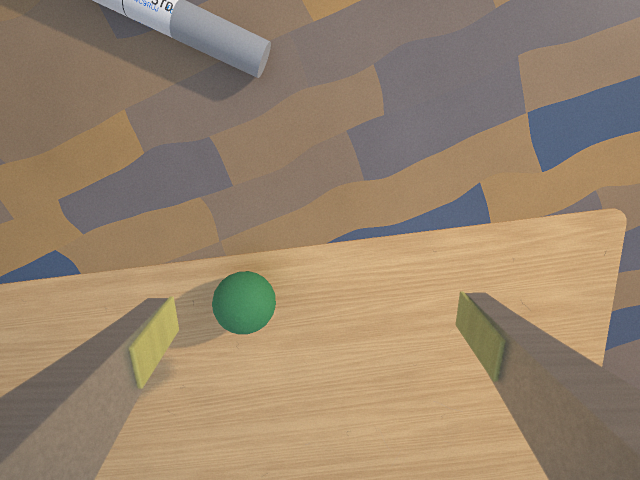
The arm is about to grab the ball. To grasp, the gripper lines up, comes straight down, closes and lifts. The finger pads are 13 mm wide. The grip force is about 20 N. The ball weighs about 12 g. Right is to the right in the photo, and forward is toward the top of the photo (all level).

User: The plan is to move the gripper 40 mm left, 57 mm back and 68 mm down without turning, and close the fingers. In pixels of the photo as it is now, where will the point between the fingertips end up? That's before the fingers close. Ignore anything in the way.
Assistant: [246, 336]

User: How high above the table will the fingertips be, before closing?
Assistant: 18 mm

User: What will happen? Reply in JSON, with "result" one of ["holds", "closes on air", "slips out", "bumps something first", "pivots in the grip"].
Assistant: {"result": "slips out"}

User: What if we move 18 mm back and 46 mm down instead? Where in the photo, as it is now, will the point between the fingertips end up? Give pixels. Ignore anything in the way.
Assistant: [316, 292]

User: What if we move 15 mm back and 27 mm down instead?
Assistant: [317, 308]

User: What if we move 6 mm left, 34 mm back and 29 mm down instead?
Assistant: [303, 345]

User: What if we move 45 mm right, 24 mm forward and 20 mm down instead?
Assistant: [441, 222]

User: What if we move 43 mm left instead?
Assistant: [184, 311]

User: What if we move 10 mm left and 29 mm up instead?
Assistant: [279, 372]

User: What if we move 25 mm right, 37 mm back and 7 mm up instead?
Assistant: [389, 416]

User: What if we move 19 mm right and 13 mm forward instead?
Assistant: [376, 275]
